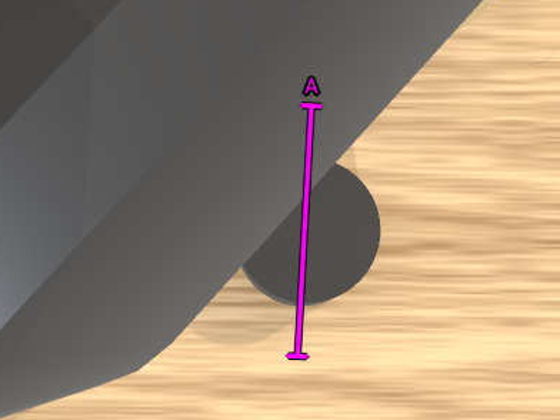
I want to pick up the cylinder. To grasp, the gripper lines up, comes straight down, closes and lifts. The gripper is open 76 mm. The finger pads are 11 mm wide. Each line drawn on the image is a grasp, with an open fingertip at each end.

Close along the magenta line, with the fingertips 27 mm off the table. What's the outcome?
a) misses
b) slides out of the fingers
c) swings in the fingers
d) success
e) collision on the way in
a
